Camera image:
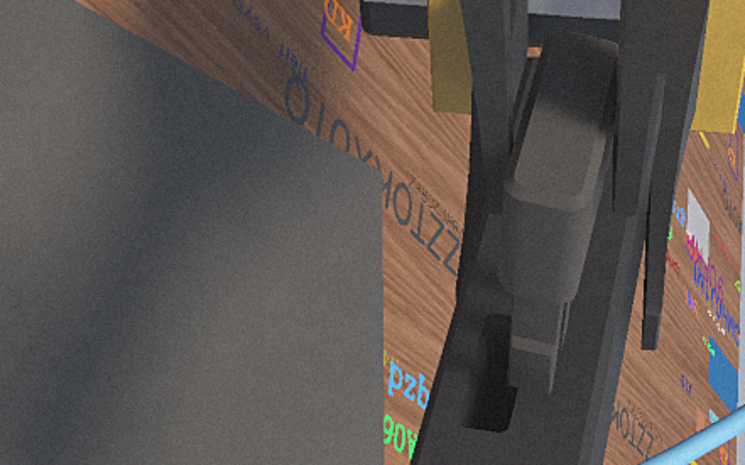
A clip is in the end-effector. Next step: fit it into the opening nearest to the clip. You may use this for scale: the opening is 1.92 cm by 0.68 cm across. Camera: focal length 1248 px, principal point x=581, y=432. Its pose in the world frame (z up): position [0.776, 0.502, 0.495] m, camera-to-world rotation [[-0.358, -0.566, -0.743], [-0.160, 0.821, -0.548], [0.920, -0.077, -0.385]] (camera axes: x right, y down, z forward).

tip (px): x=542, y=337
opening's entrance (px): x=496, y=371
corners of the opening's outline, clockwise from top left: x=486, y=312, x=535, y=319, x=507, y=434, x=455, y=426
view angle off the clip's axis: 29°
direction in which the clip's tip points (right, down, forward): [-0.08, 0.42, 0.90]
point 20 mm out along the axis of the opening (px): x=490, y=271
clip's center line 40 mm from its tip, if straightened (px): x=540, y=107
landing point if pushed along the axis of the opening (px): x=542, y=343
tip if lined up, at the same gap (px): x=496, y=364
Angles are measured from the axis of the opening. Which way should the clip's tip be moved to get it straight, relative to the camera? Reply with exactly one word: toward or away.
toward
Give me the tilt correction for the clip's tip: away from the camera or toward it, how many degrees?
Toward the camera, 9°
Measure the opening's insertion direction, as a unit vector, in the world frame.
[-0.92, 0.00, -0.38]
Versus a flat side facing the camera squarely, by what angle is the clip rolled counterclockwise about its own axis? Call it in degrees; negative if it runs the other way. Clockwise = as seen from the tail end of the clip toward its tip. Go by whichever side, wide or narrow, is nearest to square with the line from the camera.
-7
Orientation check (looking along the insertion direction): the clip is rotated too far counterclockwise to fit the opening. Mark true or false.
False
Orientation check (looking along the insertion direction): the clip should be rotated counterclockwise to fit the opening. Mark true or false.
True
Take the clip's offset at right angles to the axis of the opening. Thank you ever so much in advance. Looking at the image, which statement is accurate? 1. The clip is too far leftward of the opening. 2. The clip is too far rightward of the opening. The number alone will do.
2
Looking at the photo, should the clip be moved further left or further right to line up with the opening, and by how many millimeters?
Further left, 6.2 mm
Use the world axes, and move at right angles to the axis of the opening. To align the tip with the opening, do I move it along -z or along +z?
-z
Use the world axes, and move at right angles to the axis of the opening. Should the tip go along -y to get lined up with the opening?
no
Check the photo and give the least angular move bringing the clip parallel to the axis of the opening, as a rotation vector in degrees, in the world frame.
[3, 5, -7]
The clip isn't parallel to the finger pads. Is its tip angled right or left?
left
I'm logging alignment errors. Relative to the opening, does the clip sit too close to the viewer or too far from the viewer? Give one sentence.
It sits too far from the viewer.
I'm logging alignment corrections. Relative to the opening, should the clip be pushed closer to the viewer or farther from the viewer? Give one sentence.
It should be pushed closer to the viewer.
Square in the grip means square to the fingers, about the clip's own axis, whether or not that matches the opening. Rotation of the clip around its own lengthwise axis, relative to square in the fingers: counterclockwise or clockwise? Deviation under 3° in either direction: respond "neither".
clockwise
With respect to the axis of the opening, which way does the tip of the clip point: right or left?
left
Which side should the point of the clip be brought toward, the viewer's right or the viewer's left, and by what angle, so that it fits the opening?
The viewer's right, 3°
